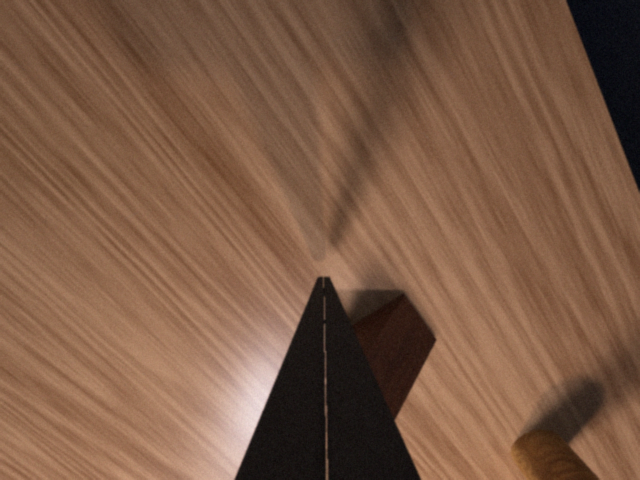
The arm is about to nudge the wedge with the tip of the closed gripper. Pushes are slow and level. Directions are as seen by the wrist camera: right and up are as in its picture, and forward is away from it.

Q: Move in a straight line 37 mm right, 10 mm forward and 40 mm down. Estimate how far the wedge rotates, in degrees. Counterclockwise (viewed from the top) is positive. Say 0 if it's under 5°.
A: -14
